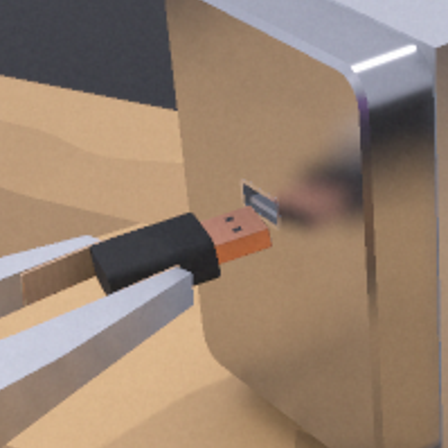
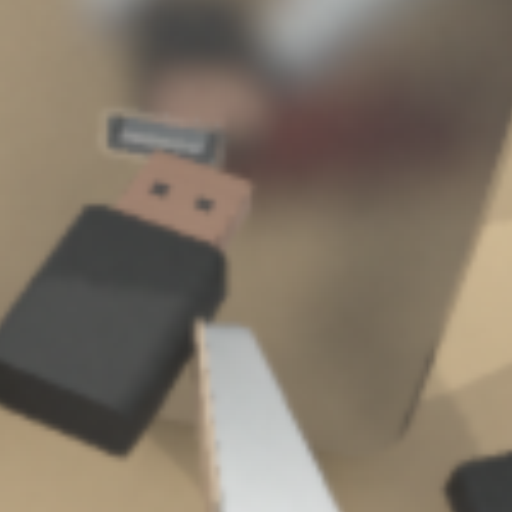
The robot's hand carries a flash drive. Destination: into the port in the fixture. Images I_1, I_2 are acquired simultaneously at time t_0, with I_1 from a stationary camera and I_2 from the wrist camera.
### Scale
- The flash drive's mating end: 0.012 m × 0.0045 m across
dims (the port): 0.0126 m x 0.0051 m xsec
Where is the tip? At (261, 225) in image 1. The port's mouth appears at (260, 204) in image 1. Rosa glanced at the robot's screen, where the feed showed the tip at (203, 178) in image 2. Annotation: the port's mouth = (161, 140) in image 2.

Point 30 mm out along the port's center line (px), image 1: (134, 250)
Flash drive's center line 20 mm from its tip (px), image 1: (169, 256)
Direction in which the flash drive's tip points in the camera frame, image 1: [0.93, -0.34, 0.14]
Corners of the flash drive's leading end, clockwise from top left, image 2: (155, 148), (253, 181), (250, 209), (155, 176)
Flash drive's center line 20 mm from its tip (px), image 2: (122, 302)
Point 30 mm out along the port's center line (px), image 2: (102, 328)
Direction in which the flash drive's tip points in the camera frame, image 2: [0.47, -0.69, 0.55]
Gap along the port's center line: 3.4 mm
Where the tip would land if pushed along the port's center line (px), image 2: (207, 160)
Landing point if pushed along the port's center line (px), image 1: (275, 220)
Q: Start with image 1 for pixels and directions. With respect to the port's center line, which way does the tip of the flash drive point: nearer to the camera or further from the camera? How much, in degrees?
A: 15° nearer
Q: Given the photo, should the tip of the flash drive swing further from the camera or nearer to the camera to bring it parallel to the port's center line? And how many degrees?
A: 15° further
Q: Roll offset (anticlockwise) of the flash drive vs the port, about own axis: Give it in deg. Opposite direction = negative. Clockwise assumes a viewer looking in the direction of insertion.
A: 3
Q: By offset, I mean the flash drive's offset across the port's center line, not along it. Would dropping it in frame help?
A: No
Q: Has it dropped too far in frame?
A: Yes
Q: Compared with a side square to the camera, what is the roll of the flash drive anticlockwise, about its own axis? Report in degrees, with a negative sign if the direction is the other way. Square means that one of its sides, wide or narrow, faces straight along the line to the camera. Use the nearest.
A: -27
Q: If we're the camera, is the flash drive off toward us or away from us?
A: toward us
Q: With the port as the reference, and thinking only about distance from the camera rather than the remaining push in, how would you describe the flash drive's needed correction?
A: Further from the camera
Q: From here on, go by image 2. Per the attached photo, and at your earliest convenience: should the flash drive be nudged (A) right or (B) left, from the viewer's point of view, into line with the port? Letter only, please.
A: B
